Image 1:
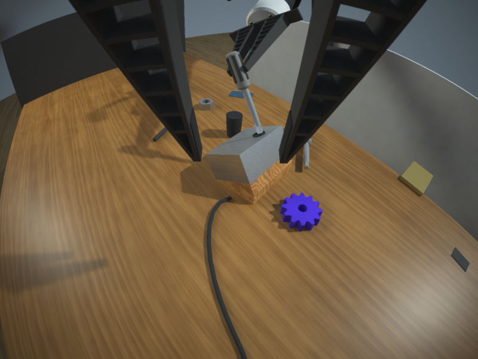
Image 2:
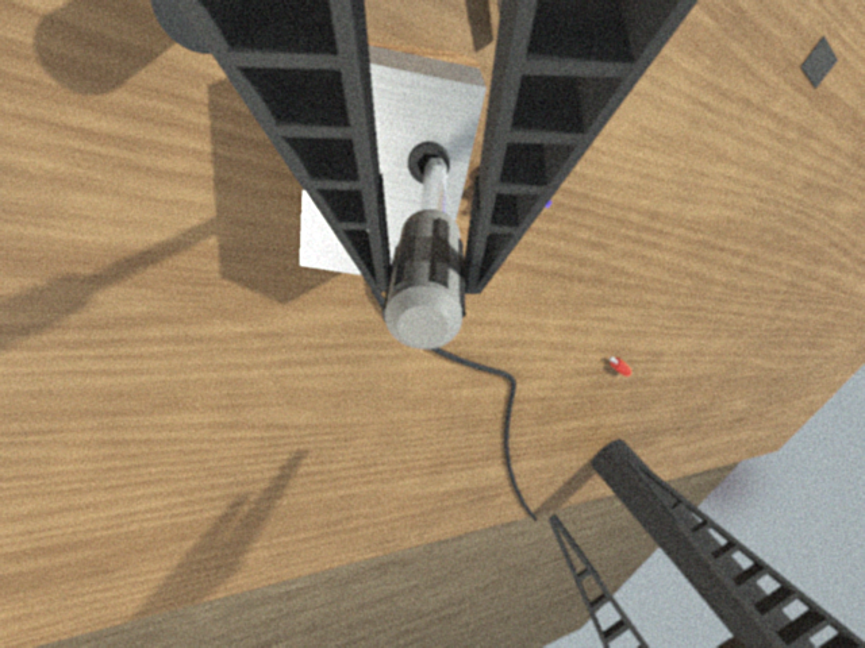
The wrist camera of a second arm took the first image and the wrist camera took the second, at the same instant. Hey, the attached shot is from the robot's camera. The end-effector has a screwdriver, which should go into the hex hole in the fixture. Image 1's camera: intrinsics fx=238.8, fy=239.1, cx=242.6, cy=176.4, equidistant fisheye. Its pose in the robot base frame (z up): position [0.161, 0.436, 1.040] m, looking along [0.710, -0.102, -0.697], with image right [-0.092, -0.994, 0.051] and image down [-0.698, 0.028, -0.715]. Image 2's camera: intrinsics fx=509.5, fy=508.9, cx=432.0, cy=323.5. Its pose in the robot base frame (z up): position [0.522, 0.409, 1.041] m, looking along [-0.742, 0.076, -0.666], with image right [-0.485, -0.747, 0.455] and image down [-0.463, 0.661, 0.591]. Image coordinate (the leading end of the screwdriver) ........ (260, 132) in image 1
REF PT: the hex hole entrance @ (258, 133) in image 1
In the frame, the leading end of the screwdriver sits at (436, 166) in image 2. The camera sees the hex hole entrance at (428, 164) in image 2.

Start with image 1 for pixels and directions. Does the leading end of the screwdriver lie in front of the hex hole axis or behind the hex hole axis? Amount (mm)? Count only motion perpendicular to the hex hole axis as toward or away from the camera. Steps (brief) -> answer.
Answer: Image 1: tip at (260, 132), hex hole at (258, 133)
Image 2: tip at (436, 166), hex hole at (428, 164)
Let g be the gap along the axis, d the offset away from image 1's camera, and s the offset to the right in image 1
s ≈ 2.0 mm
In image 1 it looks -0.3 mm out along the axis: 0.96 g + 0.27 d = -0.3
In image 2 it looks 0.6 mm out along the axis: 0.32 g - 0.77 d - 0.55 s = 0.6
Solving: g = 0.3 mm, d = -2.1 mm
Answer: 2.1 mm in front
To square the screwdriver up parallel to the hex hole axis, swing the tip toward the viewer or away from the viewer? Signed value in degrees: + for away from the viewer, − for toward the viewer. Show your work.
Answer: If it were straight, the screwdriver would be seen about 74° from end-on
It's seen about 75° from end-on
Its rear end leans 75 - 74 = 1° away from the viewer, so its tip points toward the viewer
Answer: 1
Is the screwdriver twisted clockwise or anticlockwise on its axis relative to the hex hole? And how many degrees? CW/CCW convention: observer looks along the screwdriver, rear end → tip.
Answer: 9° anticlockwise
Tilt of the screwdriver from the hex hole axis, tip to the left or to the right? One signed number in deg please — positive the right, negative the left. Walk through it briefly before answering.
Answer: Tip at (260, 132)
50 mm back along its center line: (247, 94)
If it were straight, that would be at (247, 94)
The difference has a component of 0.8 px to the left
At about 0.84 px/mm, that's 0.8 / 0.84 = 1.0 mm
Its rear end leans asin(1.0 / 50) = 1° that way, so its tip points to the right
Answer: 1
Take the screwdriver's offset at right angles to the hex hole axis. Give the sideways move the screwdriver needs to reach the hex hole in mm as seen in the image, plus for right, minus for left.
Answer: -2.0 mm
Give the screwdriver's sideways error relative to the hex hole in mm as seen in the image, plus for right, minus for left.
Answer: +2.0 mm
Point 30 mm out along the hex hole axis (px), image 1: (251, 110)
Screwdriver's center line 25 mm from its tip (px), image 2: (434, 190)
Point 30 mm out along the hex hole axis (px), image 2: (427, 194)
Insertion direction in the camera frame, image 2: [0.01, -0.59, 0.81]
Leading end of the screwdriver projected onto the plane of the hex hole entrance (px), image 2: (436, 166)
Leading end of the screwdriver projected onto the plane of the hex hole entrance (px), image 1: (260, 133)
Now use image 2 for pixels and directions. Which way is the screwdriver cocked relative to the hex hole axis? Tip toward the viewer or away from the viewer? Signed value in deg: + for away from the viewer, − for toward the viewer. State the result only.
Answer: 0
